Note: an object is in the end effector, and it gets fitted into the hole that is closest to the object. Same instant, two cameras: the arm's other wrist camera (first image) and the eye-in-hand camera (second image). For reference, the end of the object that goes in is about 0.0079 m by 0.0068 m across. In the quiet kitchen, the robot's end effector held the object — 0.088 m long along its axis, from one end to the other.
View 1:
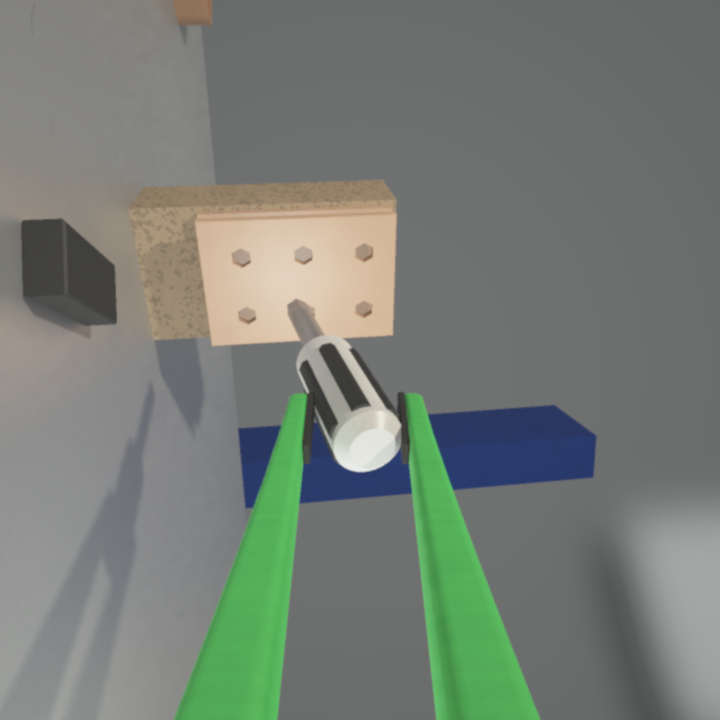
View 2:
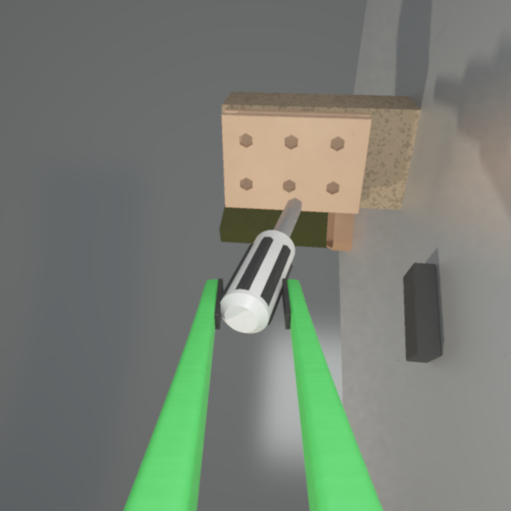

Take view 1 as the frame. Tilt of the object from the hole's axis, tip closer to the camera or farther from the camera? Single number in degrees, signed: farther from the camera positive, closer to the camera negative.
1

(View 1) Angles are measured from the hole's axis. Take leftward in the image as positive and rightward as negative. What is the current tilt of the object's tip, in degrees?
10°

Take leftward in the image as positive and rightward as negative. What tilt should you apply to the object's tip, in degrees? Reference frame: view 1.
-10°

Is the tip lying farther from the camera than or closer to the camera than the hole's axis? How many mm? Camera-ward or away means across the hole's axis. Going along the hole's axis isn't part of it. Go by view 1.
Farther, 5.8 mm

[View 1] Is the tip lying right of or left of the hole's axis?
Left

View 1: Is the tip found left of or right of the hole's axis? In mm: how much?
Left, 4.8 mm
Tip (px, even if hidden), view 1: [296, 308]
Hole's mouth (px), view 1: [303, 255]
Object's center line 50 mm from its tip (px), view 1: [332, 373]
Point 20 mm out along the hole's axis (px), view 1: [305, 273]
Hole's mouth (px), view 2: [289, 186]
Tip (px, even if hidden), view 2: [295, 204]
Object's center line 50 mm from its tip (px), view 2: [269, 258]
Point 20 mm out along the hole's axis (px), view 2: [287, 200]
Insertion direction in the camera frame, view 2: [0.11, -0.54, 0.84]
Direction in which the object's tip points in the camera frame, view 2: [0.28, -0.54, 0.79]
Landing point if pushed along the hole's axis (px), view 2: [297, 176]
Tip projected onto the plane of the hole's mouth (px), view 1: [293, 270]
